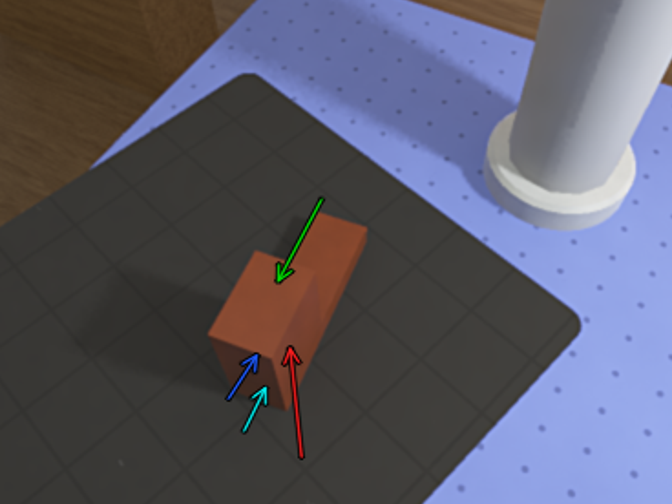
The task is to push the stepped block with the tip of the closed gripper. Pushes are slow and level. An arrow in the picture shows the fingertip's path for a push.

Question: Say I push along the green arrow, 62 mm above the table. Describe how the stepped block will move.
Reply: It slides along with almost no turn.

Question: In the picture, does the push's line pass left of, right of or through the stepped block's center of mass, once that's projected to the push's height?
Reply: Through it

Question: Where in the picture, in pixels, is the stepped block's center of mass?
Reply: (284, 318)

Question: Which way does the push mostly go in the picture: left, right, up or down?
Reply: down

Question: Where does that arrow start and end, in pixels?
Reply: From (321, 199) to (278, 280)
